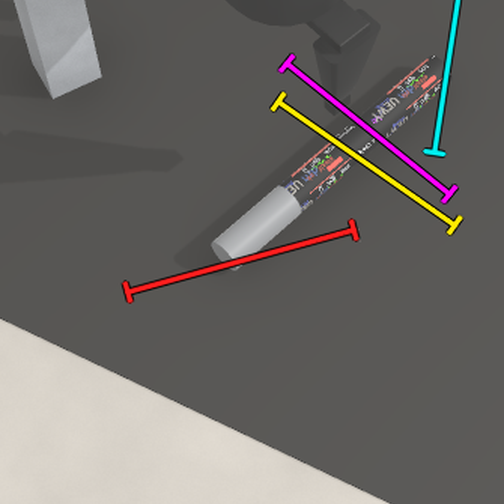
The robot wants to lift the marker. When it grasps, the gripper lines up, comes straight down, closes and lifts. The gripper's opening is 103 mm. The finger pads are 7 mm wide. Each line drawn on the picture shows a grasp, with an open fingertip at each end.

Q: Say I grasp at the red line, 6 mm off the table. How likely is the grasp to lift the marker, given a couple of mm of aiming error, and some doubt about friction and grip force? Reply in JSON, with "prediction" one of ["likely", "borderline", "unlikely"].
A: {"prediction": "unlikely"}
